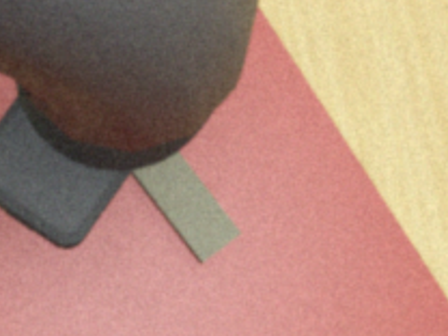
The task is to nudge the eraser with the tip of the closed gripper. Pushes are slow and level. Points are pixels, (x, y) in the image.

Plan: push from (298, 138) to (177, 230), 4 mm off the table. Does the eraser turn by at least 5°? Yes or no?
Yes
